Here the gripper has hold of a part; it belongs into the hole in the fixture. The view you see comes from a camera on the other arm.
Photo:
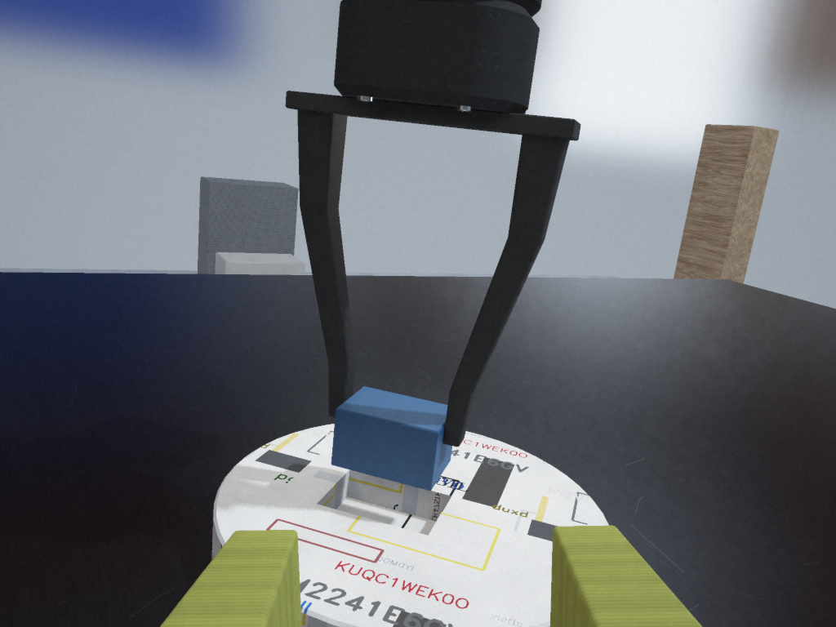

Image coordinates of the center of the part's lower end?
(392, 463)

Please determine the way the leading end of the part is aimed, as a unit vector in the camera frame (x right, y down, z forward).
[-0.11, 0.96, 0.25]

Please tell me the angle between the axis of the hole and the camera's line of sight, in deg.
60 degrees

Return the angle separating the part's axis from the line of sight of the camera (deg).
63 degrees

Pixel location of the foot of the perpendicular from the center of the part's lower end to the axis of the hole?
(389, 464)

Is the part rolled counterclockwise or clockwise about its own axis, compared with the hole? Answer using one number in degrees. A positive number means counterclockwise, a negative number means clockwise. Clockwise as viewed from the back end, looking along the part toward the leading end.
0

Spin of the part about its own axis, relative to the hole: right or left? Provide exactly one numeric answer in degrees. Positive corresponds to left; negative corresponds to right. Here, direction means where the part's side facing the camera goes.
0

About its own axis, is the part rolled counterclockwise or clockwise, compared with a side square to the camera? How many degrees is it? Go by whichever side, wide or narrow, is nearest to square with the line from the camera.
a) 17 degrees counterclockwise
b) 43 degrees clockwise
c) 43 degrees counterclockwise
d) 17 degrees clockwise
d
